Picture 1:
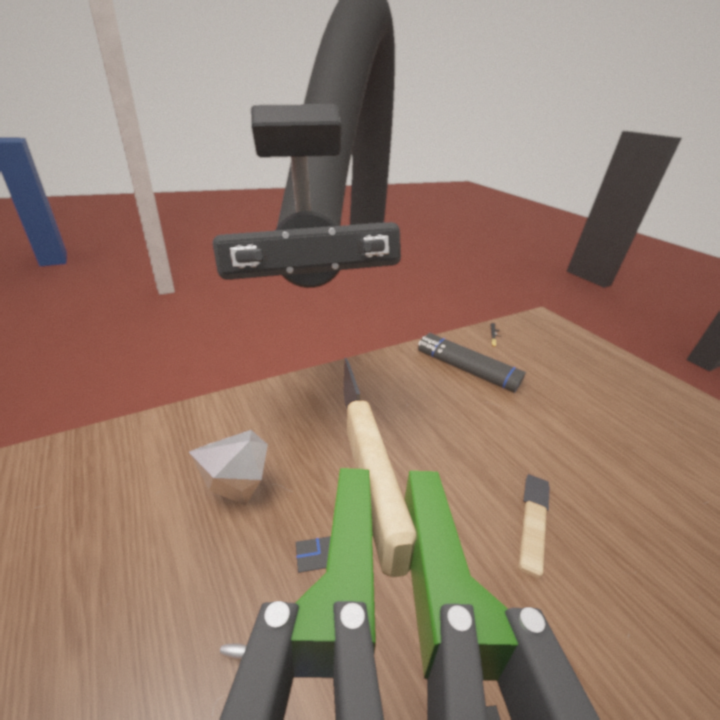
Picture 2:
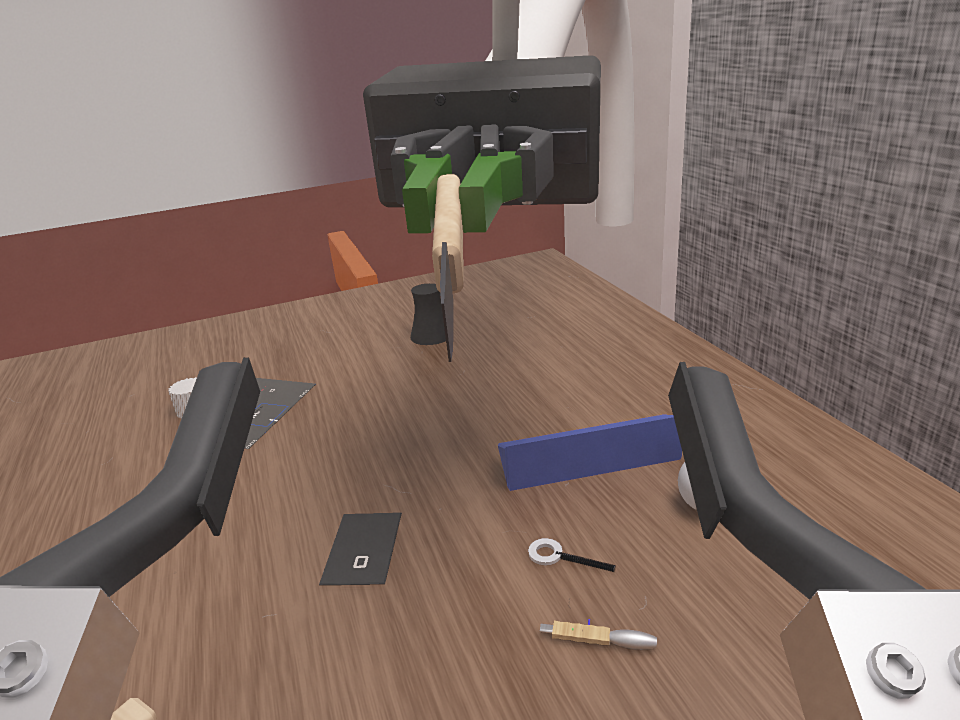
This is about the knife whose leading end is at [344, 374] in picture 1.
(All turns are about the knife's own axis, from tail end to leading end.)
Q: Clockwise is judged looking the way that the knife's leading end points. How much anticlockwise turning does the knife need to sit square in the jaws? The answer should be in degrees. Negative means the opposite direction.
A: -0.4
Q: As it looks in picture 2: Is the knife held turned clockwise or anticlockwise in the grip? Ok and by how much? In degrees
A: 0.4° clockwise
